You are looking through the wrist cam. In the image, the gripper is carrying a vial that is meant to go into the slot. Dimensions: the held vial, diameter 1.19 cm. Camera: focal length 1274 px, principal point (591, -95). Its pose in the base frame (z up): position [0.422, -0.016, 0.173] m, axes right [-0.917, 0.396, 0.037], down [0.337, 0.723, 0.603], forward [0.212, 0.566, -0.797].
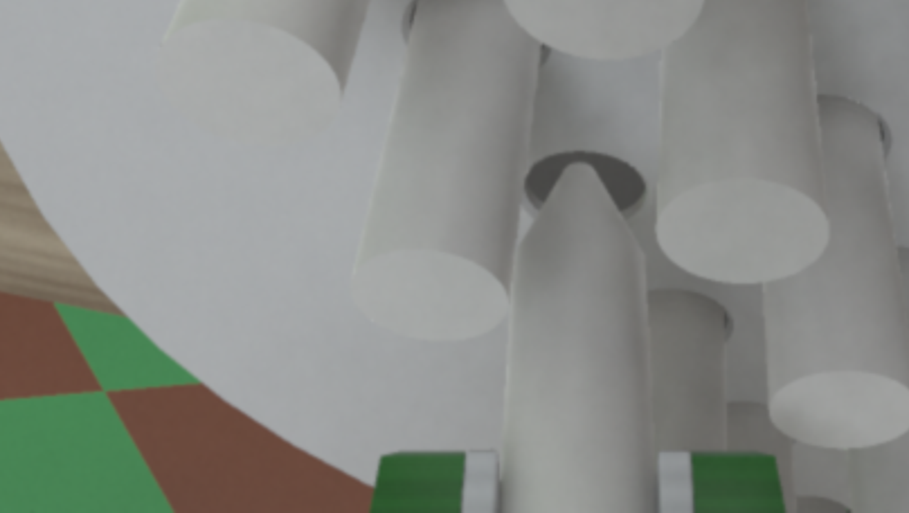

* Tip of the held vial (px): (579, 173)
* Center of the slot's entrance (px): (584, 195)
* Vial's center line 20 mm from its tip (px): (578, 356)
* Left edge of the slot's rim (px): (523, 189)
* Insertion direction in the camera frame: [0.06, -0.64, 0.77]
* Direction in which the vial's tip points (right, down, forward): [0.00, -0.60, 0.80]
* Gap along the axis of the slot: 3.6 mm
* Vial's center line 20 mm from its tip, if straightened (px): (562, 362)
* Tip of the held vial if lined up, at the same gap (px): (582, 224)
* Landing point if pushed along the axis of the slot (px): (581, 144)

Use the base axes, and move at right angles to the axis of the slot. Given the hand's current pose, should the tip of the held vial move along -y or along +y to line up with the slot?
+y

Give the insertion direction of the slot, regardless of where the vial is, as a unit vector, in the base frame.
[-0.11, 0.00, -0.99]

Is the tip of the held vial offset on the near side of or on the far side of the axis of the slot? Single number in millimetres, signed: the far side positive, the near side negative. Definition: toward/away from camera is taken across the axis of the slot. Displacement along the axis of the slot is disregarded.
-8.0

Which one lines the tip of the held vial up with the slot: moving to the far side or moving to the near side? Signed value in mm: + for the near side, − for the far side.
-8.0

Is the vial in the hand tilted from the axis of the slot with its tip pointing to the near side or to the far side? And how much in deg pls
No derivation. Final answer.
3.1° to the far side

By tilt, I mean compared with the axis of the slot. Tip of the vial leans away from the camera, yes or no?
Yes

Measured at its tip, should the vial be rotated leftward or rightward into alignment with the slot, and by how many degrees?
Rightward, 3.7°

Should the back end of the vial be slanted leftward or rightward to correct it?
It should be slanted leftward.

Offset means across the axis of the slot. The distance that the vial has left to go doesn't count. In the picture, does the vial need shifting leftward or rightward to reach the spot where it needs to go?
It needs shifting rightward.

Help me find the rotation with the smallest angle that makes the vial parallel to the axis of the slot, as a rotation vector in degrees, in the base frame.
[-1, 5, 0]

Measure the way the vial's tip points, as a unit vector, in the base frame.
[-0.03, 0.02, -1.00]
